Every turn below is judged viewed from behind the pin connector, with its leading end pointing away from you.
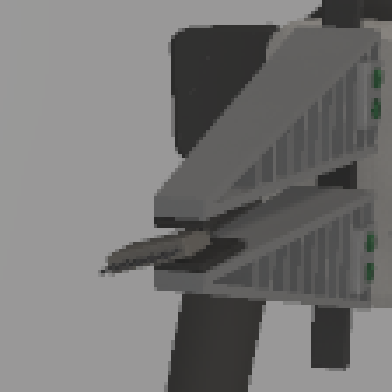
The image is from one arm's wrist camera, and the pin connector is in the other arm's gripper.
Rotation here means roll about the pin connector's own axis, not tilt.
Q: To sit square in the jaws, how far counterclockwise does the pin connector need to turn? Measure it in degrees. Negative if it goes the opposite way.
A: +17
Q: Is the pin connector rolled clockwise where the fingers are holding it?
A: yes
